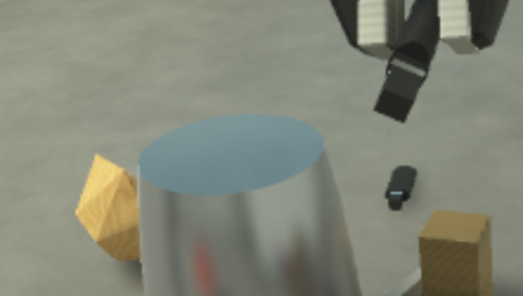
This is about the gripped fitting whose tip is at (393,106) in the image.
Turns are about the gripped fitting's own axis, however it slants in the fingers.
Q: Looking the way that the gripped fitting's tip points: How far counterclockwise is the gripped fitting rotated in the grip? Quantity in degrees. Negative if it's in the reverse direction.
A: 30
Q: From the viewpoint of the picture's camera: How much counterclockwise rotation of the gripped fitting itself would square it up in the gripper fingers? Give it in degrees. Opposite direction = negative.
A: 30
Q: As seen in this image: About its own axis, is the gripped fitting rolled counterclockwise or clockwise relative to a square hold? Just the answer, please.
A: Clockwise
